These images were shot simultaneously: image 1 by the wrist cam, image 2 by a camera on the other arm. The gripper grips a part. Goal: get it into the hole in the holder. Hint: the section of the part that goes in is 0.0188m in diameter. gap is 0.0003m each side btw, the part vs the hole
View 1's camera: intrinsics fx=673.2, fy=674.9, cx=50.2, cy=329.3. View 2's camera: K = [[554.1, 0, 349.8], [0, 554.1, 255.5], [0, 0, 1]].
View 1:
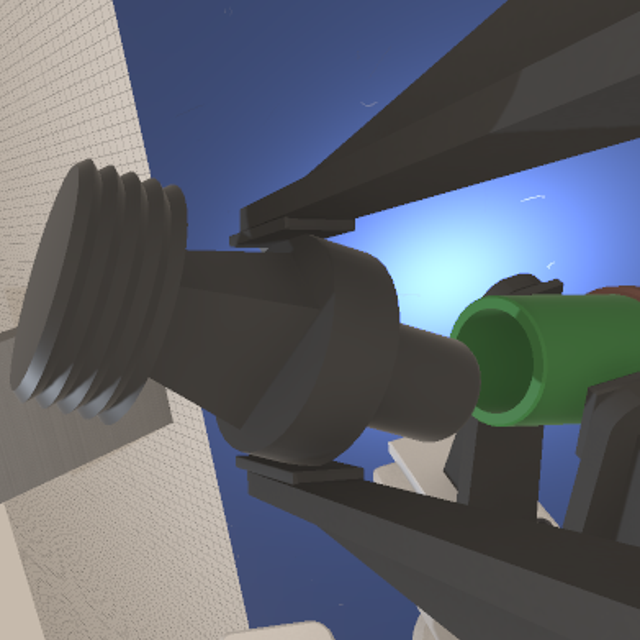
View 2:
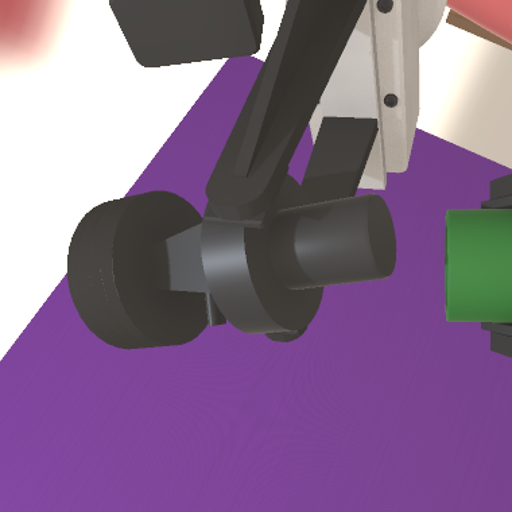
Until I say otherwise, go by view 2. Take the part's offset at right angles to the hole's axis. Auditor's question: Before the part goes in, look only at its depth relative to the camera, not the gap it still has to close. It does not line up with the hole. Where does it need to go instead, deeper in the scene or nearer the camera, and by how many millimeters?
Deeper in the scene, 1 mm
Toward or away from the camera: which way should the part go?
Away from the camera
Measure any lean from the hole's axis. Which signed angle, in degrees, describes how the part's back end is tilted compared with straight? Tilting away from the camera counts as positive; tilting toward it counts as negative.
+14.3°
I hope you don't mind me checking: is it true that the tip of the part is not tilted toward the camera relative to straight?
No
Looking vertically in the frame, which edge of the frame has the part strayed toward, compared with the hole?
The top edge
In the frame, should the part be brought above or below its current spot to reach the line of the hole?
Below
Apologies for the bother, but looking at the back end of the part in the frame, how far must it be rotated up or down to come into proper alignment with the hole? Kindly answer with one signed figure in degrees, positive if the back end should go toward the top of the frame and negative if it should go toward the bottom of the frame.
+7.5°
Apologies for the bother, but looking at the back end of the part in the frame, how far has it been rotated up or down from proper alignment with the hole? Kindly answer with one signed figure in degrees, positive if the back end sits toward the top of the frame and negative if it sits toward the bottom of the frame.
-7.5°
